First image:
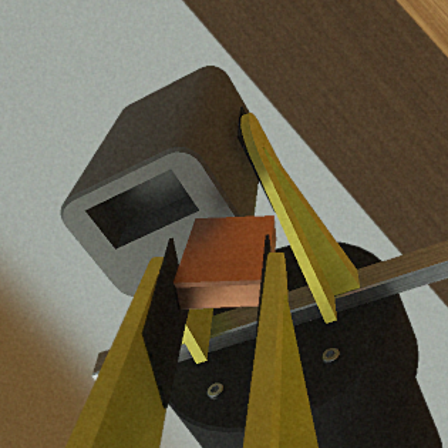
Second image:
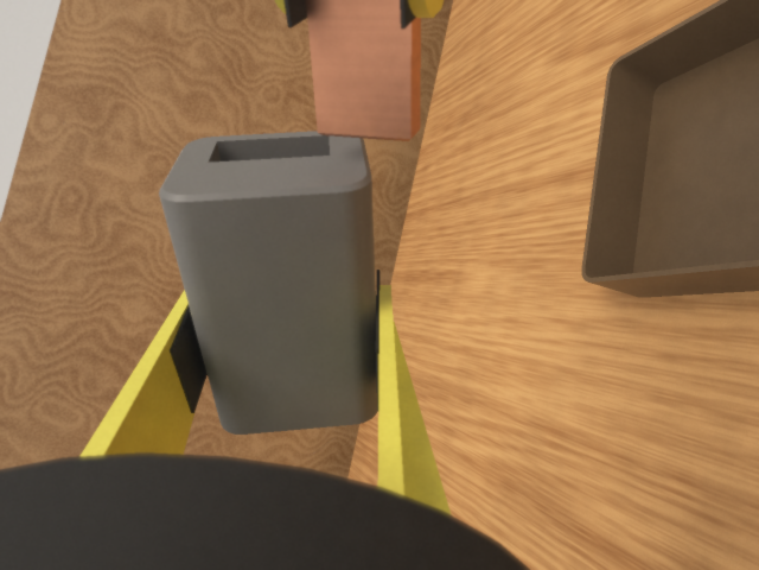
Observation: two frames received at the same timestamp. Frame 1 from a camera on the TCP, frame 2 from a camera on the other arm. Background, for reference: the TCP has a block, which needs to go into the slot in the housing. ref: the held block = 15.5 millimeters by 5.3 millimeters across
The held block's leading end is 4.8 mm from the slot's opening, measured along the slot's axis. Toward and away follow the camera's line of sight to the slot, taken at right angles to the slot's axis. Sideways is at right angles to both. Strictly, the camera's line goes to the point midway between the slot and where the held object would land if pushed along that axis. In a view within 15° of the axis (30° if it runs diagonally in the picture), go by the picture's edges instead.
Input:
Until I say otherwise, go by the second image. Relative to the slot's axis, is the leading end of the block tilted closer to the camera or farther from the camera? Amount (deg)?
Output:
Closer, 2 degrees
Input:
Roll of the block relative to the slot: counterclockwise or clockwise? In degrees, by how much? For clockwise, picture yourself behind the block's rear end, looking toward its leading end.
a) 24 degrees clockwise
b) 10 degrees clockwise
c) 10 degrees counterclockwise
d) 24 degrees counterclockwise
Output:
a
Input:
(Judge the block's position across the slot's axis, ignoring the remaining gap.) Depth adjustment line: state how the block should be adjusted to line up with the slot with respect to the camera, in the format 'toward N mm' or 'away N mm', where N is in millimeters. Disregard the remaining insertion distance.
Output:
away 10 mm
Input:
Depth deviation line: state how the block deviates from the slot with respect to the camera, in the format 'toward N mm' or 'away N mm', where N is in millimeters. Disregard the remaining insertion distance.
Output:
toward 10 mm
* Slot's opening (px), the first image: [142, 210]
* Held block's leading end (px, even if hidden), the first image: [236, 227]
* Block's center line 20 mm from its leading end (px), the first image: [224, 283]
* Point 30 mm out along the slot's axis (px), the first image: [104, 300]
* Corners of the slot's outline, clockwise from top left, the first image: [84, 210], [171, 168], [199, 210], [115, 249]
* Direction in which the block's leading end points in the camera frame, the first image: [-0.01, -0.51, 0.86]
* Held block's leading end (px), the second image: [368, 134]
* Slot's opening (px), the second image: [271, 148]
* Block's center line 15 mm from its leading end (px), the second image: [364, 32]
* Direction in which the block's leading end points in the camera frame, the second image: [0.03, 0.85, 0.52]
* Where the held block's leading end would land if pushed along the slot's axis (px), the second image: [369, 163]
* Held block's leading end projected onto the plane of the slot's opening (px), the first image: [238, 215]
